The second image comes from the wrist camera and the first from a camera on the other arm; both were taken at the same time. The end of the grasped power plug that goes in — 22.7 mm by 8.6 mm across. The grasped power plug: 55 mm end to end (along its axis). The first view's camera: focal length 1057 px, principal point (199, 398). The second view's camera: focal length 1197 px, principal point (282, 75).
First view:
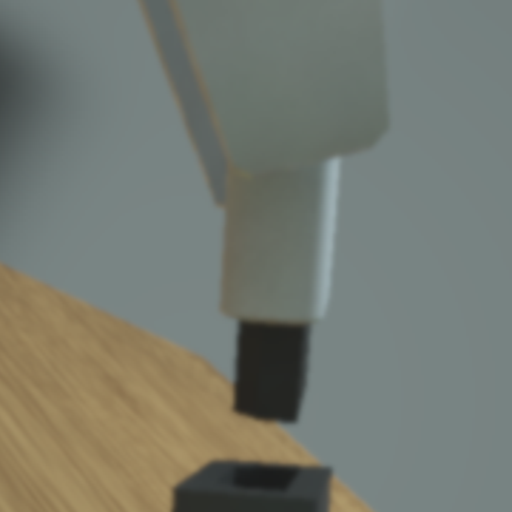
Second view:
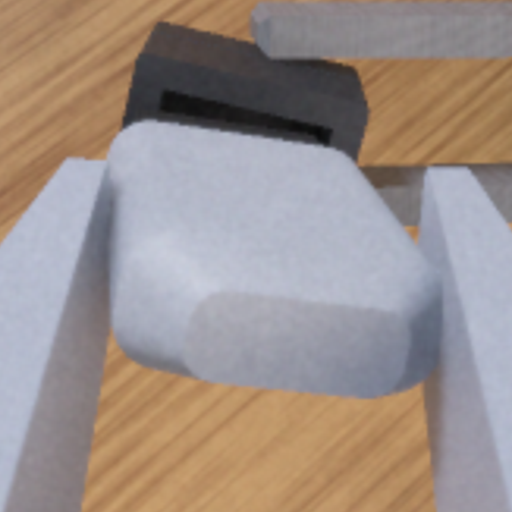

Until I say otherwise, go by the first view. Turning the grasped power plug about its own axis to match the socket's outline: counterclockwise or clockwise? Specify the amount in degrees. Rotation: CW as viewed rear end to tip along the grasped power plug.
Clockwise, 2 degrees
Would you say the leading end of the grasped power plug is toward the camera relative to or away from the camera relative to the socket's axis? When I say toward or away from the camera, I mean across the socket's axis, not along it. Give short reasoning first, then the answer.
The first view: tip at (270, 401), socket at (259, 476)
The second view: tip at (219, 153), socket at (240, 141)
Let g be the gap along the axis, d the offset away from the first view's camera, and s the offset to the right in the first view
s ≈ 0.9 mm
In the first view it looks 10.1 mm out along the axis: 0.99 g + 0.14 d = 10.1
In the second view it looks -2.4 mm across the axis (right is positive): -1.0 d + 0.01 s = -2.4
Solving: g = 9.9 mm, d = 2.4 mm
Final answer: Away
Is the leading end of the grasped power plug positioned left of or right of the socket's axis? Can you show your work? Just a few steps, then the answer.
Tip at (270, 401), socket at (259, 476)
Gap along the axis ≈ 9.9 mm
Pushed straight in, it lands at (266, 474)
Its miss has a component of 6.9 px right
Scale that way ≈ 7.47 px/mm
Offset = 6.9 / 7.47 = 0.9 mm
Final answer: Right
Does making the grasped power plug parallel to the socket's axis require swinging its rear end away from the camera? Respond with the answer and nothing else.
Yes
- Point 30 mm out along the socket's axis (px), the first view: (271, 249)
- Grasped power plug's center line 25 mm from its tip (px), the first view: (283, 213)
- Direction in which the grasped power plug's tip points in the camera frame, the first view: [-0.05, 0.97, 0.23]
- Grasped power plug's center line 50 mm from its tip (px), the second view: (289, 322)
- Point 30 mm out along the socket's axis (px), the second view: (232, 217)
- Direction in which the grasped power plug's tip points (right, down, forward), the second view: [-0.17, -0.23, 0.96]
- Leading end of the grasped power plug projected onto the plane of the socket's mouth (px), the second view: (222, 132)
